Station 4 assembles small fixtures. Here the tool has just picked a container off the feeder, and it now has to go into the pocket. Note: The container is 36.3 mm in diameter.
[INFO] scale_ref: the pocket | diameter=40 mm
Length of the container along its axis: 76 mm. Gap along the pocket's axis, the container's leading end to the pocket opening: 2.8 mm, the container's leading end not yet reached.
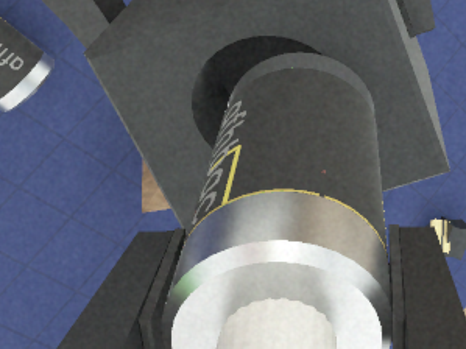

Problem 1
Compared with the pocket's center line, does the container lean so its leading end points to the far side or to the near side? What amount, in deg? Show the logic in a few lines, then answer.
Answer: If it were straight, the container would be seen about 32° from end-on
It's seen about 33° from end-on
Its tail end leans 33 - 32 = 1° to the far side, so its leading end points to the near side
So: Near side, 1°
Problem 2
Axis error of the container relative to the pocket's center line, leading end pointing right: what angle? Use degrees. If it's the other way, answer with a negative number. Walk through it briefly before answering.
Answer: Leading end at (302, 113)
50 mm back along its center line: (285, 270)
If it were straight, that would be at (277, 266)
The difference has a component of 8.1 px right
At about 5.71 px/mm, that's 8.1 / 5.71 = 1.4 mm
Its tail end leans asin(1.4 / 50) = 2° that way, so its leading end points left
So: -2
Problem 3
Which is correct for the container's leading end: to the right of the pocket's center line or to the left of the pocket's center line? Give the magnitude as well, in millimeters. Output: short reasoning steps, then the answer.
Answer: Leading end at (302, 113), pocket at (270, 107)
Gap along the axis ≈ 2.8 mm
Pushed straight in, it lands at (303, 107)
Its miss has a component of 31.6 px right
Scale that way ≈ 3.96 px/mm
Offset = 31.6 / 3.96 = 8.0 mm
So: Right, 8.0 mm
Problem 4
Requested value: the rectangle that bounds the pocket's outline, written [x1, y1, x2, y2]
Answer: [191, 35, 349, 172]
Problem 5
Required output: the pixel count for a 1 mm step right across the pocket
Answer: 4.0
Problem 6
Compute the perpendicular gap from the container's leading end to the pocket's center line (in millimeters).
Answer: 8.1 mm
